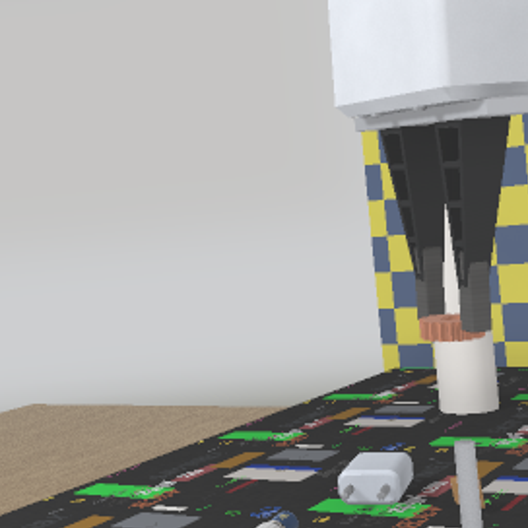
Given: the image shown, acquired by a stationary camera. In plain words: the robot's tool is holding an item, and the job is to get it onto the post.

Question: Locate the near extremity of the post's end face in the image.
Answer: x=464, y=443
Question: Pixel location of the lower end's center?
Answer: x=452, y=336
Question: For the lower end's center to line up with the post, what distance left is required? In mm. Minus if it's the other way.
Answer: -0.5
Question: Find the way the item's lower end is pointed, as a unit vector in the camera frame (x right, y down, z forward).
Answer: [0.08, 0.99, 0.07]
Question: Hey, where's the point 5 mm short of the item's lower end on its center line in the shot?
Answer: x=451, y=323
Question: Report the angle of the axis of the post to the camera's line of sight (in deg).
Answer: 78
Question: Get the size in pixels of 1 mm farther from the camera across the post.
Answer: 0.5
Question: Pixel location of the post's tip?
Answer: x=464, y=441
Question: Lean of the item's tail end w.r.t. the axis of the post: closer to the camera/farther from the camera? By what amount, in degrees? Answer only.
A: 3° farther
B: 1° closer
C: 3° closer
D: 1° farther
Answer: C
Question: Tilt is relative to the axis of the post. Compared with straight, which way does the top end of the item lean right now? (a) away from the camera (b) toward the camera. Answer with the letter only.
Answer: b
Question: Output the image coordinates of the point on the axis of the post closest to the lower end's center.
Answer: x=454, y=338
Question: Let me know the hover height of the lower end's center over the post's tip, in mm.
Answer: 39.3
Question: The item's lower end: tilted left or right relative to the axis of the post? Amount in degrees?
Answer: 2° left
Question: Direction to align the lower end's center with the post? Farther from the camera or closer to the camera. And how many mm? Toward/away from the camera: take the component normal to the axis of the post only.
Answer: Unclear from this view: probably between 13.0 mm closer and 2.0 mm farther. A closer look or another angle would help.
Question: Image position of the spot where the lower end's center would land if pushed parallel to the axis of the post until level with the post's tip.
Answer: x=462, y=439
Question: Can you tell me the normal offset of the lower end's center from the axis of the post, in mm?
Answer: 5.2
